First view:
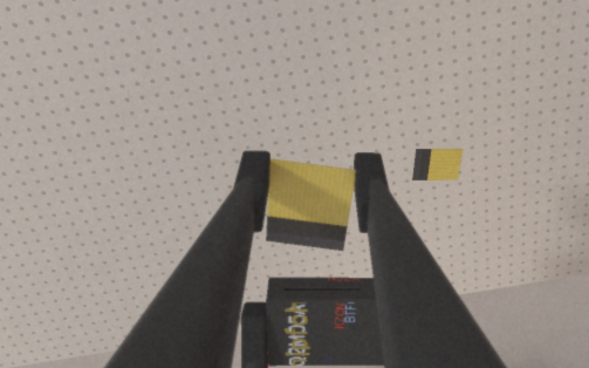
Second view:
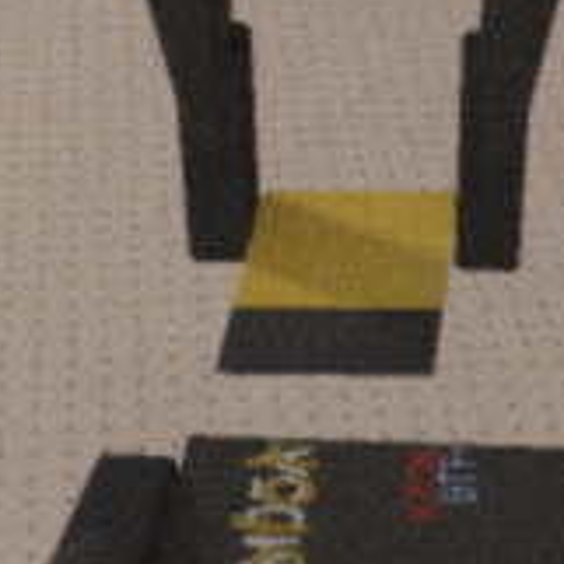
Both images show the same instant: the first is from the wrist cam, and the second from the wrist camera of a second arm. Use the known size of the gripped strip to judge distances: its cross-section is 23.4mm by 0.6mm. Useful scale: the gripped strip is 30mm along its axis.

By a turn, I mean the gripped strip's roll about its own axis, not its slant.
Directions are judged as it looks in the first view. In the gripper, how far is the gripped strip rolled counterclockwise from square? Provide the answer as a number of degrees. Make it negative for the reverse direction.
-6

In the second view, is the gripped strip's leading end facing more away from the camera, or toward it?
toward

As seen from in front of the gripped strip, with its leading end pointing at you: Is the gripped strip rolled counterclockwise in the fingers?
yes
